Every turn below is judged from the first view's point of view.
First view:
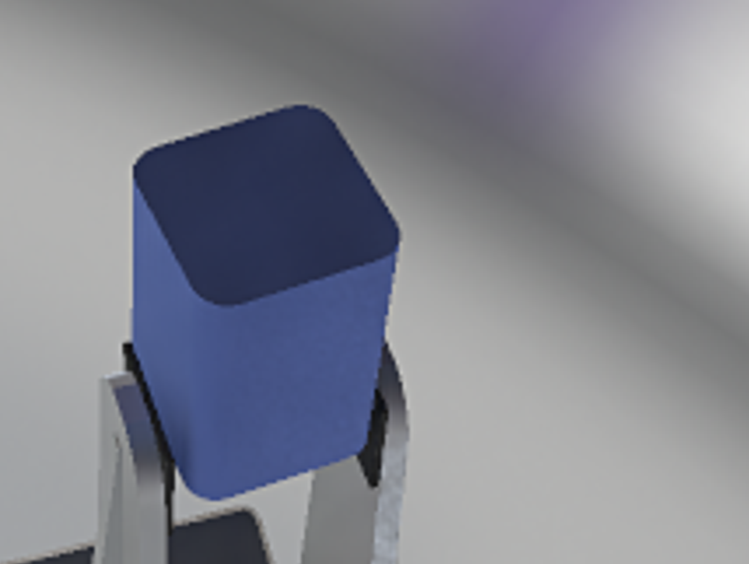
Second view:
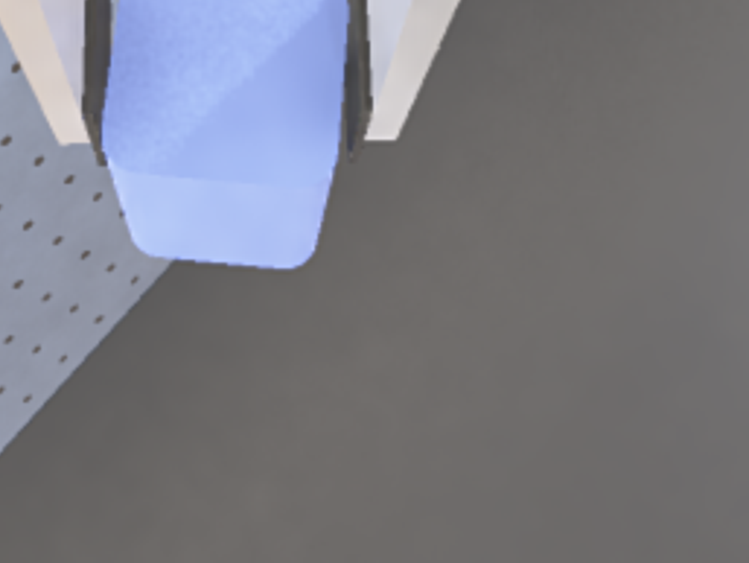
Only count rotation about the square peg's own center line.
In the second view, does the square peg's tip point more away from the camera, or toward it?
away
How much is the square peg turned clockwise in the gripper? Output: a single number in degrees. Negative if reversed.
-6
